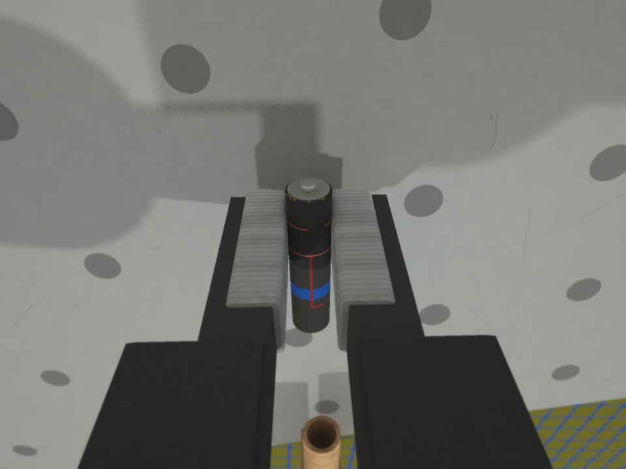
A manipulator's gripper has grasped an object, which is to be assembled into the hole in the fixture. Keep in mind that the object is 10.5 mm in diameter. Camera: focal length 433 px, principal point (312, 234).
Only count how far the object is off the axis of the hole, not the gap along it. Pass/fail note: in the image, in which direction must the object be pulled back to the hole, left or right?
Right
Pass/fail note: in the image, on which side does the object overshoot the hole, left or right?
Left
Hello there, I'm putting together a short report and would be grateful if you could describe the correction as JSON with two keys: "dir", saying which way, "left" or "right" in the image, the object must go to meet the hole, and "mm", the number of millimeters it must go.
{"dir": "right", "mm": 3.2}
